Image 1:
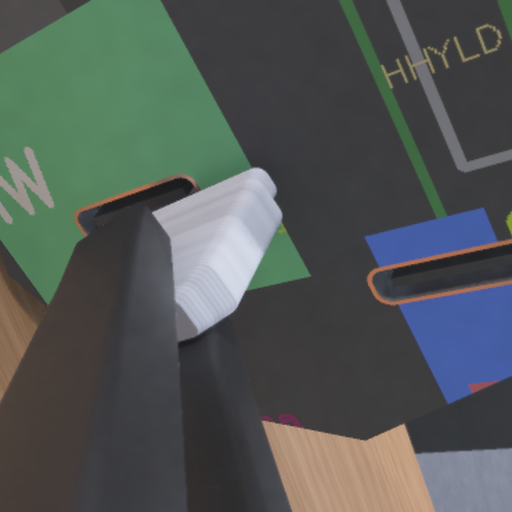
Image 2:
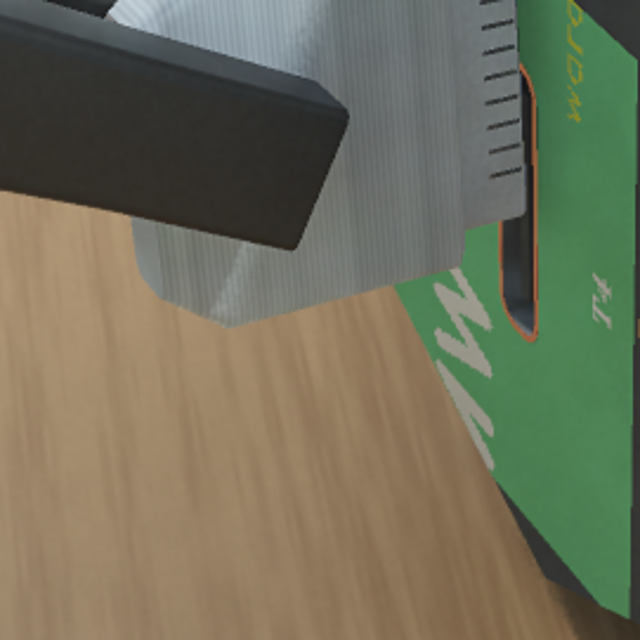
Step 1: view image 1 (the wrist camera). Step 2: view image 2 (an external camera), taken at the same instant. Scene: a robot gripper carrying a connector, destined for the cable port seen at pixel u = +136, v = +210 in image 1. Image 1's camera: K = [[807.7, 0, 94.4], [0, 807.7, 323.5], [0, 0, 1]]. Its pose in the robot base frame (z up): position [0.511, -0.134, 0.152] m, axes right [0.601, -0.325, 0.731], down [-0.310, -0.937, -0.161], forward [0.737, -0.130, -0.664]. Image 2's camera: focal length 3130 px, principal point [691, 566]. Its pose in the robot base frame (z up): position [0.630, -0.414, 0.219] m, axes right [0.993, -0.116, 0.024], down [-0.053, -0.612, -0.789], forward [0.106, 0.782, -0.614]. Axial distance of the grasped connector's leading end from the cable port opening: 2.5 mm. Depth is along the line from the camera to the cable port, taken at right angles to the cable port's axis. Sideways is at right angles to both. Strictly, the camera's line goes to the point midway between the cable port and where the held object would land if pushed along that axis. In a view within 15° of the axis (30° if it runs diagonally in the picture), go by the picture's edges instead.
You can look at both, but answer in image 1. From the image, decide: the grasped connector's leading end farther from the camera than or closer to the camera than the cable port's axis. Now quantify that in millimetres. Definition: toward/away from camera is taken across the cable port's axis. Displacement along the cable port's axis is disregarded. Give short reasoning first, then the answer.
Image 1: leading end at [205, 206], cable port at [136, 210]
Image 2: leading end at [505, 69], cable port at [517, 199]
Let g be the gap along the axis, d the offset away from image 1's camera, and s the offset to the right in image 1
s ≈ 11.3 mm
In image 1 it looks -8.5 mm out along the axis: 0.68 g + 0.74 d - 0.04 s = -8.5
In image 2 it looks -12.6 mm across the axis (down is positive): 1.0 d + 0.06 s = -12.6
Solving: g = 2.6 mm, d = -13.3 mm
So: 13.3 mm closer

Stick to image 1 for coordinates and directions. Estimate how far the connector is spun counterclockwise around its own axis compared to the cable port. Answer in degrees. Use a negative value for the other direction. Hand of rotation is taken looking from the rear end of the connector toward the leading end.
5

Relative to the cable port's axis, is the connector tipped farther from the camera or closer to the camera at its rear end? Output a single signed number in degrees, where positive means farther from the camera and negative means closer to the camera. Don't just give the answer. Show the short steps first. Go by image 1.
If it were straight, the connector would be seen about 40° from end-on
It's seen about 40° from end-on
Its rear end leans 40 - 40 = 0°
So: 0

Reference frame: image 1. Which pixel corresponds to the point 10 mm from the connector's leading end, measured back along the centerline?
[187, 236]

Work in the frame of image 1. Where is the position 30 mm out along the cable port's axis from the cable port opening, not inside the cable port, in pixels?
[71, 299]

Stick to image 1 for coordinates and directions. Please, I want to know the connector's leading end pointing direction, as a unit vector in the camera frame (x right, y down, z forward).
[0.43, -0.64, 0.63]

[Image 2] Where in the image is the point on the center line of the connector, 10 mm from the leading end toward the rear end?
[413, 91]

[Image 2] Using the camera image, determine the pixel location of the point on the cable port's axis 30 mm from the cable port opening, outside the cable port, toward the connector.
[246, 270]

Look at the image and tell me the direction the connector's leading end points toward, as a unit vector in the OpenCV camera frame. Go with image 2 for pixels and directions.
[0.87, -0.28, 0.39]

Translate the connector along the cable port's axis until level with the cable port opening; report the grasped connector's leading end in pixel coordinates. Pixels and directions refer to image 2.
[528, 63]

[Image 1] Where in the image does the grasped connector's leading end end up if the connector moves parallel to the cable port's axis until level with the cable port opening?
[210, 199]
